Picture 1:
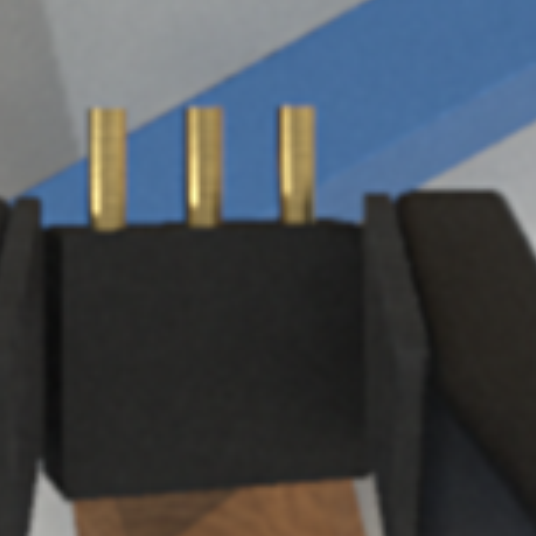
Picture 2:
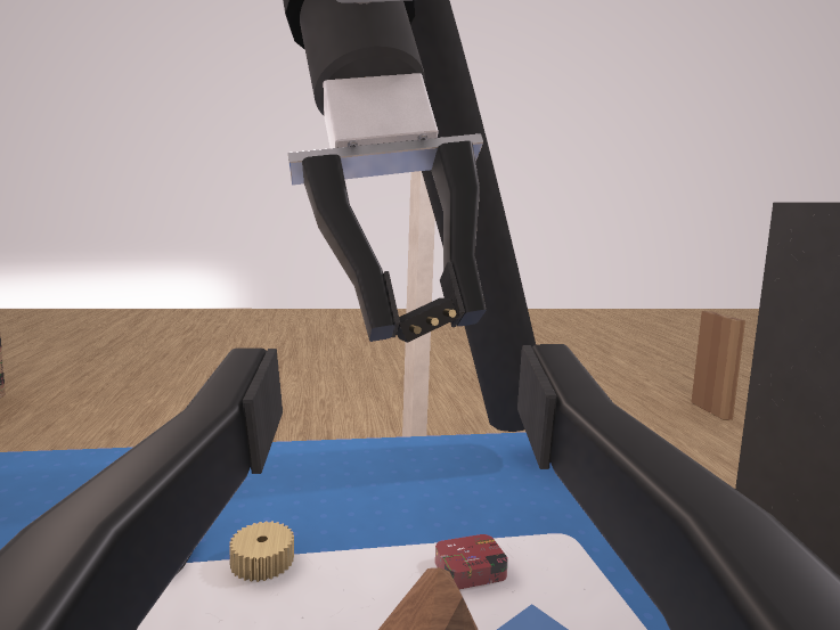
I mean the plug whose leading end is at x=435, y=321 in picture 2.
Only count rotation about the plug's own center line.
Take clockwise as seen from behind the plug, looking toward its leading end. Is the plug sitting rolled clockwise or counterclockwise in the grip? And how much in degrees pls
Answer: clockwise, 16°
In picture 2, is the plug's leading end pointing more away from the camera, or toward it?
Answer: toward
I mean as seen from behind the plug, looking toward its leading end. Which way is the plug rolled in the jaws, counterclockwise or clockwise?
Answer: clockwise
